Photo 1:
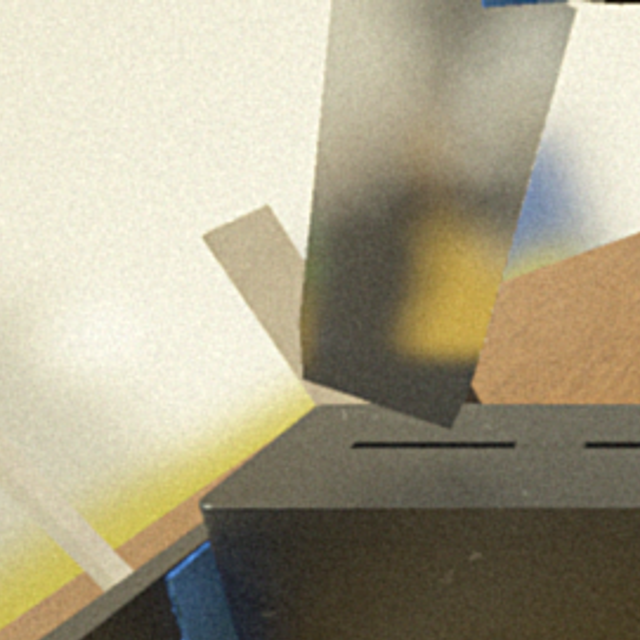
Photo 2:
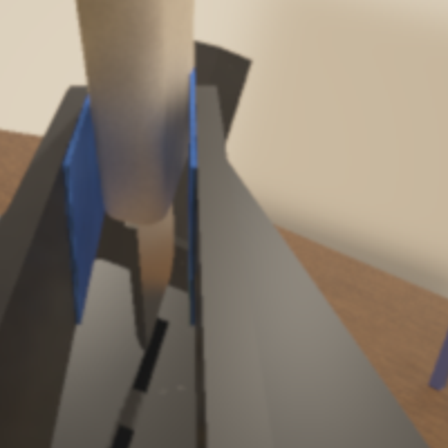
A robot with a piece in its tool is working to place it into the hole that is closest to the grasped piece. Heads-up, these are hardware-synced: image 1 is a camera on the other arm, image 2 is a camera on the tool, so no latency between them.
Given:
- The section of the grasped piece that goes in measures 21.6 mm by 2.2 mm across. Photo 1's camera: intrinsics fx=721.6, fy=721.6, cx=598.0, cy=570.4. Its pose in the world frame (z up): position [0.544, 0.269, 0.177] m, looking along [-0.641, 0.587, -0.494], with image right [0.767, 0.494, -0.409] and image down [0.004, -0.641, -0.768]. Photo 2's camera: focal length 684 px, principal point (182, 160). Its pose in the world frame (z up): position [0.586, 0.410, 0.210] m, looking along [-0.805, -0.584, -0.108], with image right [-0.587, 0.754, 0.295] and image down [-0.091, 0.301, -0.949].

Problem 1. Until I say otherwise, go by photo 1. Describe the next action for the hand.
Swing the piece's tail end 16° left and 18° farther from the camera, pivoting on its tip. Move the piece 6.5 mm right and 0.7 mm farther from the camera. Then guide it straight in.
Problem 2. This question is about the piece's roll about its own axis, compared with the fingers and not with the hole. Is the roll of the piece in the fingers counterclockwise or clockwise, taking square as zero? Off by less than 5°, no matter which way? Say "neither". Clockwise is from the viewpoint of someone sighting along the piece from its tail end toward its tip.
Clockwise
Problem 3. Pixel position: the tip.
(379, 403)
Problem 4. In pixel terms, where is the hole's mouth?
(434, 445)
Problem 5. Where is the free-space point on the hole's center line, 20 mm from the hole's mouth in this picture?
(416, 292)
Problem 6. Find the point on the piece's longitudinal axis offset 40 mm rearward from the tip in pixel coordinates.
(445, 58)
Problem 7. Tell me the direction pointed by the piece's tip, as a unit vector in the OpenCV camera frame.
[-0.35, 0.70, 0.63]
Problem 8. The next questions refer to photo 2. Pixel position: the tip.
(156, 311)
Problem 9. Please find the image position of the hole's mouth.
(151, 352)
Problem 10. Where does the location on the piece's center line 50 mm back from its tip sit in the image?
(149, 171)
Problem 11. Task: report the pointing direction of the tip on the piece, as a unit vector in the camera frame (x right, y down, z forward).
[0.00, 0.65, 0.76]
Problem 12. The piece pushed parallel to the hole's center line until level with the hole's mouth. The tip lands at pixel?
(148, 330)
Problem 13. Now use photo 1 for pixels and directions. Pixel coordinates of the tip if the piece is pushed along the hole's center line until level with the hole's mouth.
(386, 450)
